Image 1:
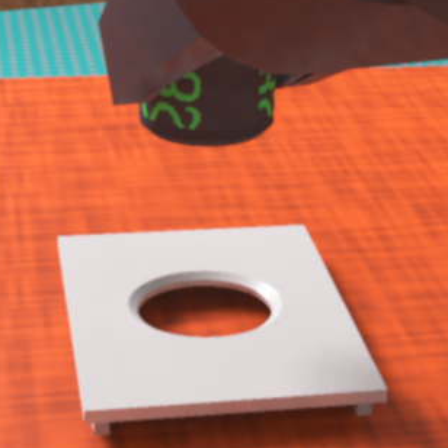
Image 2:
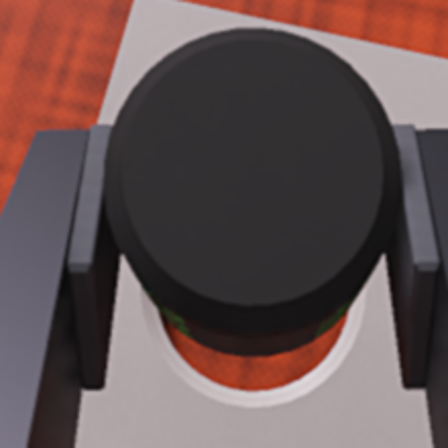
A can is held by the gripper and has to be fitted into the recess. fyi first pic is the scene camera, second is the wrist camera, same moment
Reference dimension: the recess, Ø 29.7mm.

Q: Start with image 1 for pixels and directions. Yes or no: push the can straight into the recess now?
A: Yes. It's lined up and straight, so push it straight in.
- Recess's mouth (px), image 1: (205, 302)
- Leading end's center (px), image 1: (206, 127)
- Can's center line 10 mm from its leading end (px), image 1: (207, 81)
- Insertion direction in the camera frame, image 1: [-0.04, 0.93, 0.37]
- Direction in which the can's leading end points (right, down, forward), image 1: [-0.04, 0.93, 0.37]
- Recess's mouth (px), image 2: (253, 280)
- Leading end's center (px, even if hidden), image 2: (252, 225)
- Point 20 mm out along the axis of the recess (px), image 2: (253, 258)
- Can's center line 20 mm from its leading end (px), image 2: (252, 188)
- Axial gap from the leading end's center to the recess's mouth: 40.8 mm
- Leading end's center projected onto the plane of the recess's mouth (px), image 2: (253, 276)
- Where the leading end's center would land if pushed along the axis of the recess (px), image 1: (204, 301)
